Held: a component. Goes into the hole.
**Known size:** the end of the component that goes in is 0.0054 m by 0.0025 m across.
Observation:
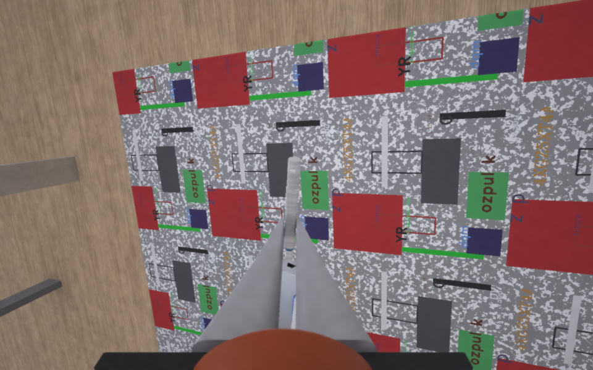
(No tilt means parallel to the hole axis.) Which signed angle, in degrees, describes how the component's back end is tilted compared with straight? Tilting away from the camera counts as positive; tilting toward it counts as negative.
-2°
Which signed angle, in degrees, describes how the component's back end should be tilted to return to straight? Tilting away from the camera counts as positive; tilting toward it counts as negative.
+2°
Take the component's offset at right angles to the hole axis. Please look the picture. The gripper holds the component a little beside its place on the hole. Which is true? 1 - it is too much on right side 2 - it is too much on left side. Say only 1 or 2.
2
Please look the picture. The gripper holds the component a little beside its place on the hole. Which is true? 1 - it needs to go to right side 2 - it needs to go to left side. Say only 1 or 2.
1
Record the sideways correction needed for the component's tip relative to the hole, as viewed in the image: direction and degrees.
Right, 4°
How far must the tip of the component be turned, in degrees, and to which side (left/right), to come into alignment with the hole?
4 degrees, right
